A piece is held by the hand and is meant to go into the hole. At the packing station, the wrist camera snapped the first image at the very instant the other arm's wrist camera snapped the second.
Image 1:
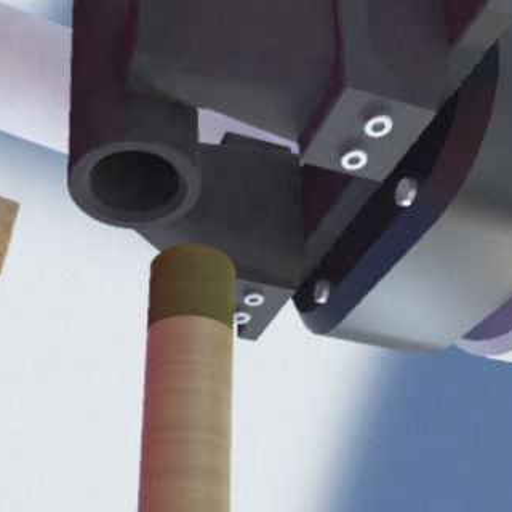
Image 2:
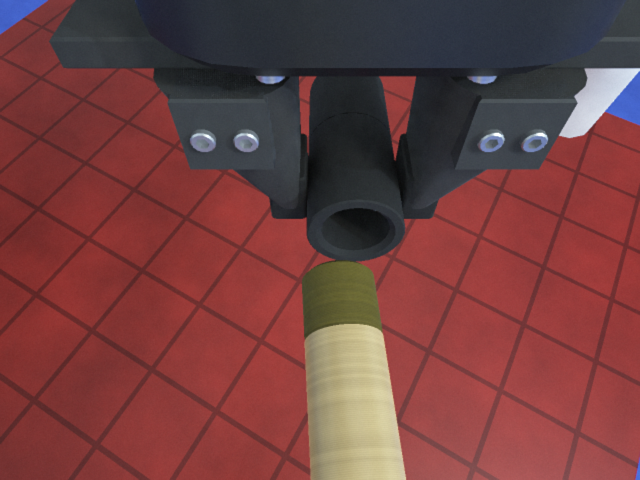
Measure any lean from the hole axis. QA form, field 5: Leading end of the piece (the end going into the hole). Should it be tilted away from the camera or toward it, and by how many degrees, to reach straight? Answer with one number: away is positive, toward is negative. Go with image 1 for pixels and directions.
3°

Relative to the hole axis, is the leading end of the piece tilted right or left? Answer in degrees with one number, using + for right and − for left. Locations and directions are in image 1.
3

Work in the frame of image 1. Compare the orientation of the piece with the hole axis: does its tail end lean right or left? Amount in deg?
Left, 3°

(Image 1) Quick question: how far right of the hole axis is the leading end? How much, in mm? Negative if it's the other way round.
10

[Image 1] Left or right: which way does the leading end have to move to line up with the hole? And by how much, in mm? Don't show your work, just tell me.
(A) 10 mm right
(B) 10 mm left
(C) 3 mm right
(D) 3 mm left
B

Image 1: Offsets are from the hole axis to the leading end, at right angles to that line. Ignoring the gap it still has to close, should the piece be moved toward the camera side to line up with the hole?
No

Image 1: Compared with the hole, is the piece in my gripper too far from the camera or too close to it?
It's too close to the camera.
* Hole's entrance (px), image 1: (134, 188)
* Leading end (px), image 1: (192, 264)
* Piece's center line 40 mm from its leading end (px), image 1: (184, 481)
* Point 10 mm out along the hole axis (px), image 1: (134, 233)
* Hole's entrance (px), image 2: (355, 234)
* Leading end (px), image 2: (337, 276)
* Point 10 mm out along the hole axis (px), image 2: (357, 267)
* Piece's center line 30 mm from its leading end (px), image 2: (352, 429)
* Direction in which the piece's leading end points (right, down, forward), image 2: [-0.06, -0.81, 0.58]
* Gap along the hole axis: 19 mm
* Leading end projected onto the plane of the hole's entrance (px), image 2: (335, 210)
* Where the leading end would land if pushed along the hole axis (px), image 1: (189, 178)
